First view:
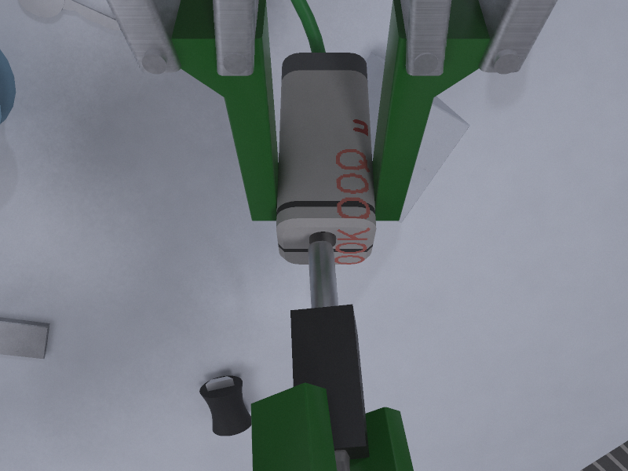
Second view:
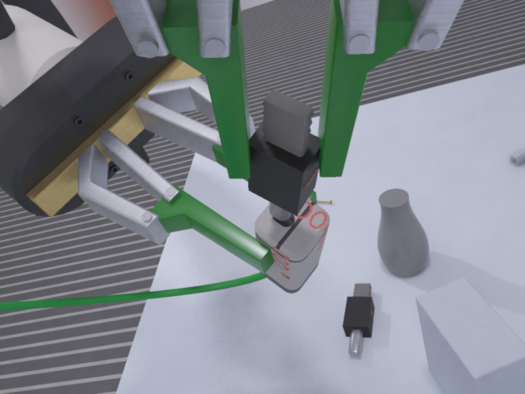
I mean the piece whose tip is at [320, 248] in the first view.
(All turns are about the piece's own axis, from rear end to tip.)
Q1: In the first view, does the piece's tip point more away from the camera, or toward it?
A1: Away
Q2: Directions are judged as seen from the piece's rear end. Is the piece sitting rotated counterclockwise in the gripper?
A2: No
